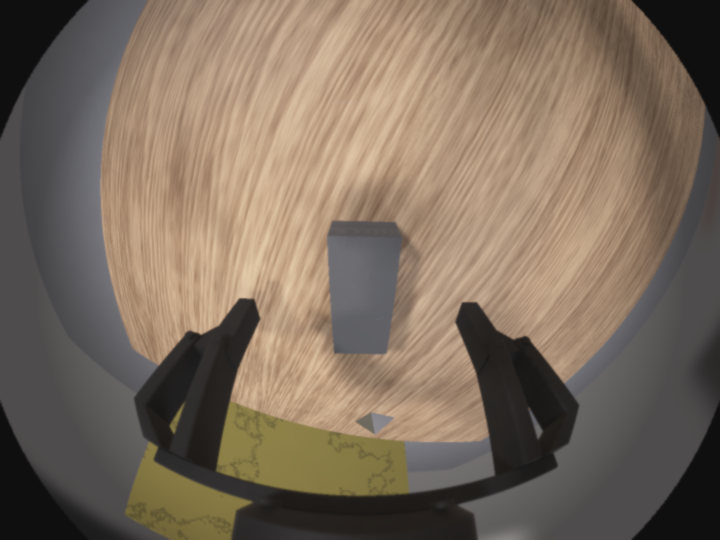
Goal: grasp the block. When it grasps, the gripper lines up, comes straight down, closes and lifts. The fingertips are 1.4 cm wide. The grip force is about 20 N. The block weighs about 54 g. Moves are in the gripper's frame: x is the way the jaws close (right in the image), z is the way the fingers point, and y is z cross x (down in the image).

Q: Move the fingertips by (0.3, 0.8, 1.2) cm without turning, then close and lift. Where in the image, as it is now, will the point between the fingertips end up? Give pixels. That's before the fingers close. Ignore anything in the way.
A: (362, 311)

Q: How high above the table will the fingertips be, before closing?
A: 2.4 cm

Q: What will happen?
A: The fingers miss it, and close on air.
